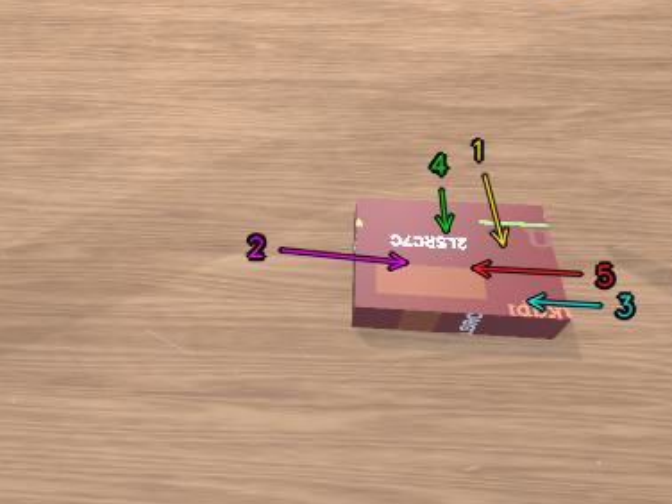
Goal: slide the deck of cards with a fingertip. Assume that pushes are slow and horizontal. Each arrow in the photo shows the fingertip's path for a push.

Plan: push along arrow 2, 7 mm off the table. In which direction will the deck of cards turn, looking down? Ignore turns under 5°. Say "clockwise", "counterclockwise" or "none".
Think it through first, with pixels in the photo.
The push goes from [281, 250] to [405, 262].
In the photo, it goes mostly right.
The center of mass is at [449, 264].
The push's line passes through the center of mass.
Pushing right, through the center of mass, slides it with almost no turn.
Answer: none
